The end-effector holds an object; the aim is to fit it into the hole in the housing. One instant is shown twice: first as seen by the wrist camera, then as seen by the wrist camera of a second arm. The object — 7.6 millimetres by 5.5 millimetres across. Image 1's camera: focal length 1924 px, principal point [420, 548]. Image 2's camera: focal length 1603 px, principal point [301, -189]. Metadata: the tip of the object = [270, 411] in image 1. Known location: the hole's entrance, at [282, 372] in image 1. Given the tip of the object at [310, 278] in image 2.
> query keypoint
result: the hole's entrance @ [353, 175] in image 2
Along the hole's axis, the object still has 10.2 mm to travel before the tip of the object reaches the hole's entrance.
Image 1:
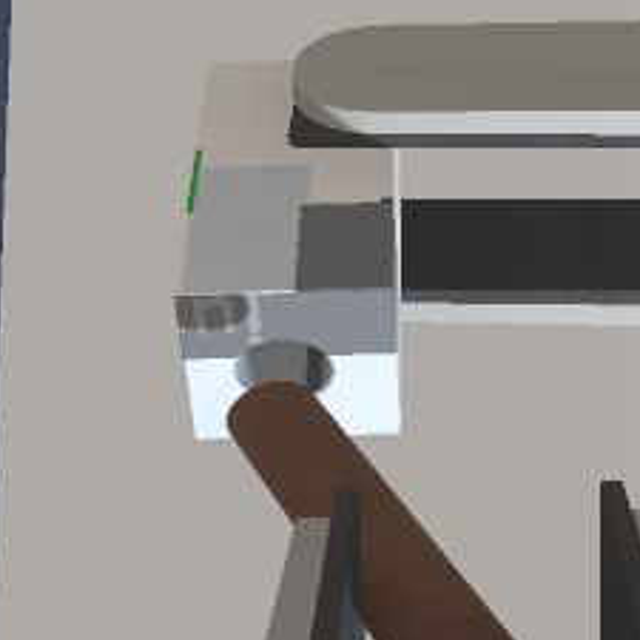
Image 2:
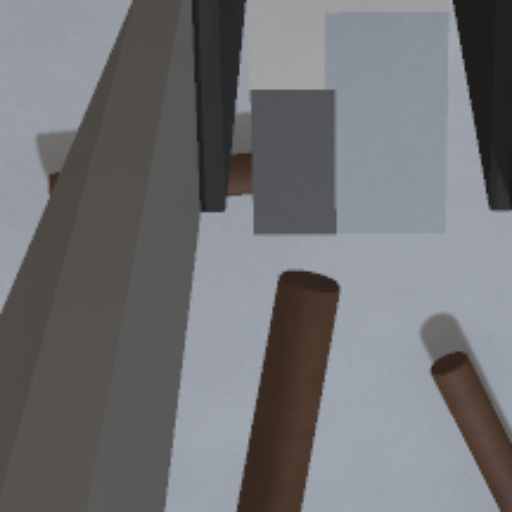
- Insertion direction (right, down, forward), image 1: [0.00, -0.68, 0.74]
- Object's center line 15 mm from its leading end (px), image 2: [279, 451]
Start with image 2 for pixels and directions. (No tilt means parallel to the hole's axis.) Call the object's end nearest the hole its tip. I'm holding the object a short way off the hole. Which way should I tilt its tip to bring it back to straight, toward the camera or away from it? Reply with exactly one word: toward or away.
toward
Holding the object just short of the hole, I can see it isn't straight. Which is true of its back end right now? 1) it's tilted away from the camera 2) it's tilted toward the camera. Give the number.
2
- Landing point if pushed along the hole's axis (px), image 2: [309, 175]
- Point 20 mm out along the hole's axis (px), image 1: [270, 530]
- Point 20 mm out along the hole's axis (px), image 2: [354, 375]
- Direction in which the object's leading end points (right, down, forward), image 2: [0.18, -0.98, 0.10]
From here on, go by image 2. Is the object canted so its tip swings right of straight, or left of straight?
Right
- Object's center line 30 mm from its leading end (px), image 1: [409, 596]
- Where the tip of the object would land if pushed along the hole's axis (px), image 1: [277, 335]
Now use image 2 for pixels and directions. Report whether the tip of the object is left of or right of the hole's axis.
Left
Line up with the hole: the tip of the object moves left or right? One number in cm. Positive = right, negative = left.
0.38
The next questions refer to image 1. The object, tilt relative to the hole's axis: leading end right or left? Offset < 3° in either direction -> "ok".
Left
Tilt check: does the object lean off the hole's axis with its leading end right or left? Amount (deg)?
Left, 20.1°
